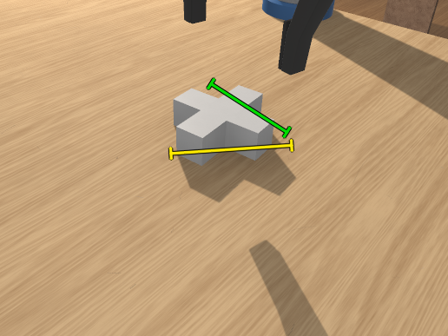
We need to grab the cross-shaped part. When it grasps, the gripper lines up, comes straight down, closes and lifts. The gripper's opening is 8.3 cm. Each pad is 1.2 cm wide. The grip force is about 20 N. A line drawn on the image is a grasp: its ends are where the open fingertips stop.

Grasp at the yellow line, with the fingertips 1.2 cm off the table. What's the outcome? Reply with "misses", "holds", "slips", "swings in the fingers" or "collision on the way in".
slips
